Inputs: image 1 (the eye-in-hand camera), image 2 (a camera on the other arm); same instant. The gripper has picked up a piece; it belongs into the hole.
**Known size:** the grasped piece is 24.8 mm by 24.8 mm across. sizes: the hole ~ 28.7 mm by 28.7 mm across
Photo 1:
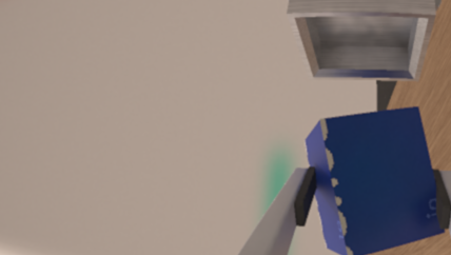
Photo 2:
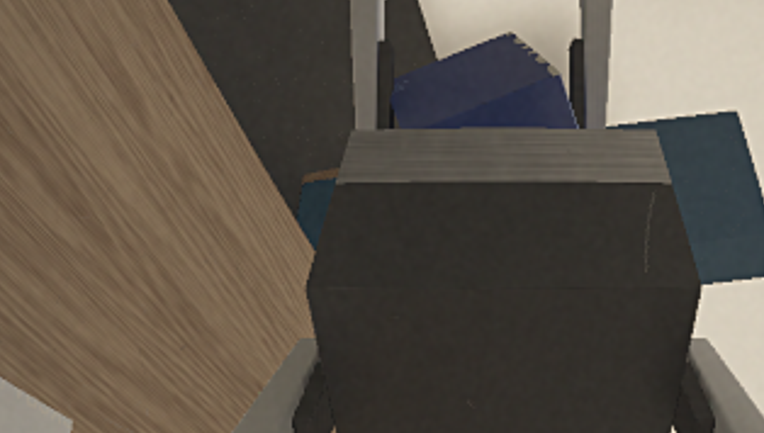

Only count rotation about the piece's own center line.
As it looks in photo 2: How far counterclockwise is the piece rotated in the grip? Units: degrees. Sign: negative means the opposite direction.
19.3
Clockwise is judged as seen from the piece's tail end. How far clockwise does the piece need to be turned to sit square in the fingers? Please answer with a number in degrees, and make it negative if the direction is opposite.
-19.3
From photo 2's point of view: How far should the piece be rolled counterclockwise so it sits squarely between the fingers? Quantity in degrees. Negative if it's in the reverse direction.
-19.3
